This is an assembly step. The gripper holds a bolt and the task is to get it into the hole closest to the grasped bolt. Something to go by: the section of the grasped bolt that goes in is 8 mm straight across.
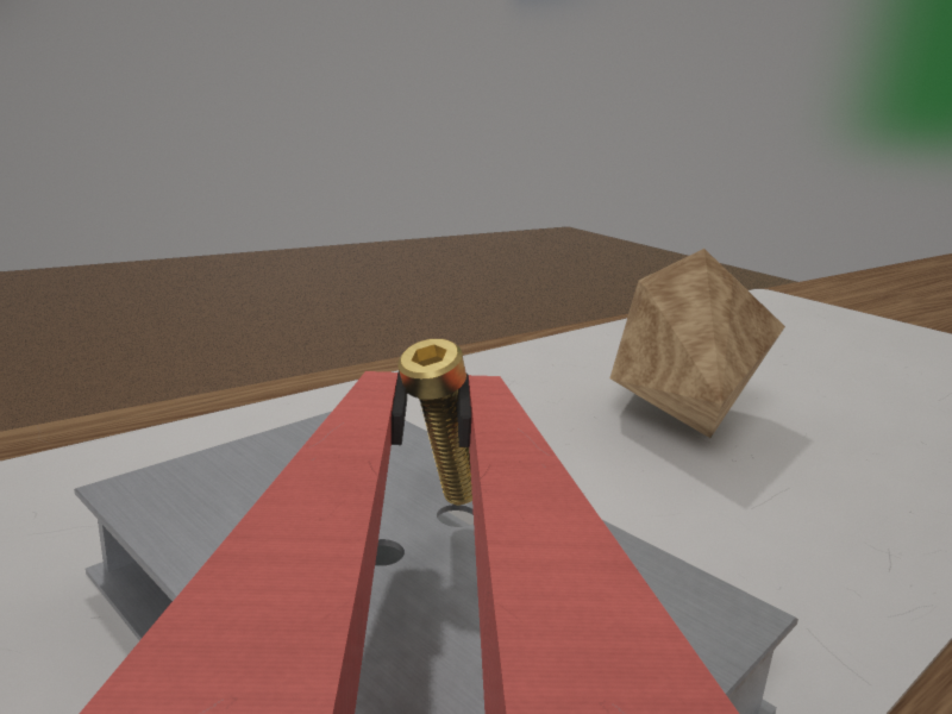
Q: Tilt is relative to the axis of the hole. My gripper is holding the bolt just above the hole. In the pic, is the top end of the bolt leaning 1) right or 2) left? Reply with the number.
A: 2

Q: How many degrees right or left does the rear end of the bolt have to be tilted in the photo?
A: 12° right.

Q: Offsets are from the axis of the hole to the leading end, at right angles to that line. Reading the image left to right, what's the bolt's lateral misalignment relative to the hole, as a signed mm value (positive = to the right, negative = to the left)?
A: +0.7 mm

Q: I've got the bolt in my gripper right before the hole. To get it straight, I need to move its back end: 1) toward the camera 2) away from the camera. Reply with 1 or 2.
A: 2

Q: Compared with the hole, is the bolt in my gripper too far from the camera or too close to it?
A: It's too close to the camera.
